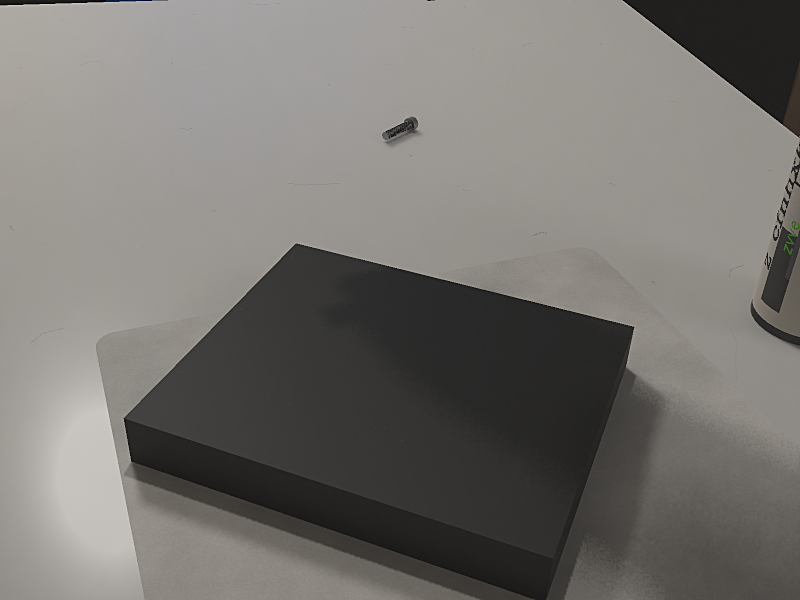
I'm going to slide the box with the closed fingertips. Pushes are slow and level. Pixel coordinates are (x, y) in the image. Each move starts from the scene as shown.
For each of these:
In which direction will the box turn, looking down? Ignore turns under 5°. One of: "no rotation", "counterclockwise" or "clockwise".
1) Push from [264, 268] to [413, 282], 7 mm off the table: clockwise
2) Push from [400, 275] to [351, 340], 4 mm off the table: counterclockwise
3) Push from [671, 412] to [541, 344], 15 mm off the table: counterclockwise
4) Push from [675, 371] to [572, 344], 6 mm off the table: counterclockwise
